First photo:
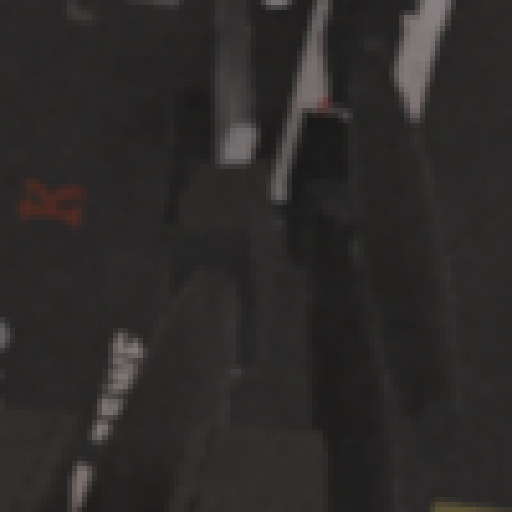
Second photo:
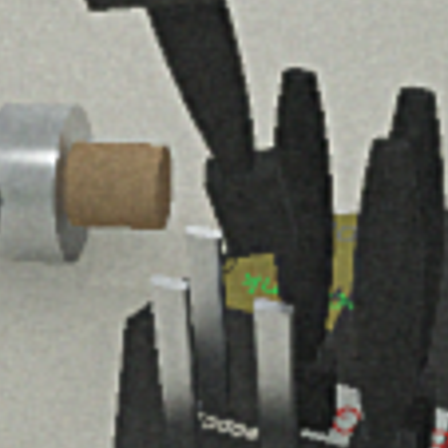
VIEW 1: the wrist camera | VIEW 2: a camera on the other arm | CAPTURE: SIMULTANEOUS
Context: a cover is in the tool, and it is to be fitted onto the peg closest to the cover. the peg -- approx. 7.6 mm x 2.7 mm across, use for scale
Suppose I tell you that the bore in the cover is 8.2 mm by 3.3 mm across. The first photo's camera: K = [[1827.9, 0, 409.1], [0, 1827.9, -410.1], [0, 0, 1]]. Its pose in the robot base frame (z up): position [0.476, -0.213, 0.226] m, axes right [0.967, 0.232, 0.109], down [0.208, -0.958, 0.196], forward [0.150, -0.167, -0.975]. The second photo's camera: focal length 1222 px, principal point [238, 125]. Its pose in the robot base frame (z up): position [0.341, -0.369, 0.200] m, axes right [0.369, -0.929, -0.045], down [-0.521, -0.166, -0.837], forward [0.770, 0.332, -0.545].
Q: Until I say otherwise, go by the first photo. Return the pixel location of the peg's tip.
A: [236, 158]
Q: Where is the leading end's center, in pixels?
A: [239, 222]
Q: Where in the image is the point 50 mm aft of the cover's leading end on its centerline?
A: [154, 486]
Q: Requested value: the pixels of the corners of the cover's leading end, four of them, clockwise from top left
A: [196, 163], [270, 157], [282, 281], [208, 287]
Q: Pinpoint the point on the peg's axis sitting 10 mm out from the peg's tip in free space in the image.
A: [238, 208]
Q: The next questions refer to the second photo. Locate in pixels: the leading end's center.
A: [263, 241]
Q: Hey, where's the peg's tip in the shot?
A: [274, 306]
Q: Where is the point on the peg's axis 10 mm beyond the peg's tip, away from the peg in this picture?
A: [272, 264]
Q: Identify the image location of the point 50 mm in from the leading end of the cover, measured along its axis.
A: [189, 15]
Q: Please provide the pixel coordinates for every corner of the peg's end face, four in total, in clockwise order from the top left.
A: [257, 297], [295, 306], [291, 315], [252, 306]
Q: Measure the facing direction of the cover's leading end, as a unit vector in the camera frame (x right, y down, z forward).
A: [0.24, 0.75, 0.62]
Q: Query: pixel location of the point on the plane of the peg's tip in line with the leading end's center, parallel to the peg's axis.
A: [266, 306]
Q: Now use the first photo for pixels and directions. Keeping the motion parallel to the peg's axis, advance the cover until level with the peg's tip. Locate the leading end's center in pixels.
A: [236, 145]
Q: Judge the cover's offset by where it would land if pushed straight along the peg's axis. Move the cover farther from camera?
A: Yes
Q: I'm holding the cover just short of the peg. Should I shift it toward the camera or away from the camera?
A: I should shift it away from the camera.
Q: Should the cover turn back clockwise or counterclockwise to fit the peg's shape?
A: clockwise
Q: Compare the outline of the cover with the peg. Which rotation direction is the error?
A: Counterclockwise
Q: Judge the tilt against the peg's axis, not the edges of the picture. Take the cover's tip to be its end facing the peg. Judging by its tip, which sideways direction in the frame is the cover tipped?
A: Right
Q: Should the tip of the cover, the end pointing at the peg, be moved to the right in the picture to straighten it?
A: No
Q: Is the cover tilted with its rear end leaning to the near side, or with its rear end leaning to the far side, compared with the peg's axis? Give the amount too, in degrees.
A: Near side, 10.4°
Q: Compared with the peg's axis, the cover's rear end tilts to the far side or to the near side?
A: Near side
